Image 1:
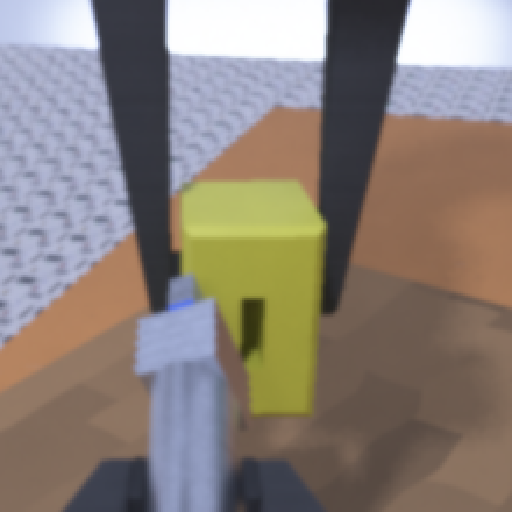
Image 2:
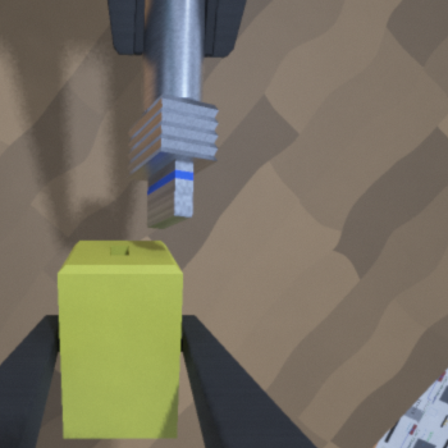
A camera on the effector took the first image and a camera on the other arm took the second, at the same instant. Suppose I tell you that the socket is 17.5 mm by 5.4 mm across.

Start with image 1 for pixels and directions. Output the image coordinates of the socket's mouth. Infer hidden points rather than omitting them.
(252, 334)
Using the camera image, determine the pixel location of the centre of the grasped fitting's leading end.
(195, 305)
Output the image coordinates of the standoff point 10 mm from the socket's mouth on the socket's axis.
(256, 351)
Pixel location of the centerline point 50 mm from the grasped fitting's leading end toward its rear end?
(195, 488)
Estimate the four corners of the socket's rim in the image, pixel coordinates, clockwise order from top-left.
(241, 298), (265, 297), (262, 369), (239, 369)
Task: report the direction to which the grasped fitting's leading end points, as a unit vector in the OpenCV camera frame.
[0.00, -0.72, 0.69]
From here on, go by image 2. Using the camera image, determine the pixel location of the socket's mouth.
(119, 250)
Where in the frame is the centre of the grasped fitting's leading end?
(168, 222)
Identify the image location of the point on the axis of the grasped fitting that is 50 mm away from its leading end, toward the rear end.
(172, 42)
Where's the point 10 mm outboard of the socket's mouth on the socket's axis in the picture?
(119, 216)
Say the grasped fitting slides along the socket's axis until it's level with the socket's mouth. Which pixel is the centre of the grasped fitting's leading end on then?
(167, 256)
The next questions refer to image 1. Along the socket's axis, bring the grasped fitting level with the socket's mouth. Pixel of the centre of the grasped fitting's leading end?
(194, 291)
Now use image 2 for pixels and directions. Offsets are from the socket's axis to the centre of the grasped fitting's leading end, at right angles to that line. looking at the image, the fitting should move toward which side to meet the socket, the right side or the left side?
the left side
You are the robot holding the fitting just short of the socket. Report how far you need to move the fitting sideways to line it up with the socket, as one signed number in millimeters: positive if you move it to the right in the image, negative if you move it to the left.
-14 mm
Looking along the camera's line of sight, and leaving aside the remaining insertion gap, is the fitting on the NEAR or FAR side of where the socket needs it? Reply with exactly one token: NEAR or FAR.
NEAR
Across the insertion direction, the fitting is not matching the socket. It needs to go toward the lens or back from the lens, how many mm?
Back from the lens, 10 mm.
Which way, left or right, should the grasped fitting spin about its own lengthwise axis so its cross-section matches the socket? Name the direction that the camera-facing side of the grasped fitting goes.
Left
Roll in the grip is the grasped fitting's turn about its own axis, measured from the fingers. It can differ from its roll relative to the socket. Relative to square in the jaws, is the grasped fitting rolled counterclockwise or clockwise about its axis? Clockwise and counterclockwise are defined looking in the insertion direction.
Counterclockwise
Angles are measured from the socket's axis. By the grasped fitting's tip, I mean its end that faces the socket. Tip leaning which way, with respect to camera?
Toward the camera.
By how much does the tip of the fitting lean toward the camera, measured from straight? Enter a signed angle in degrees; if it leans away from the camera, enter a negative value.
19°
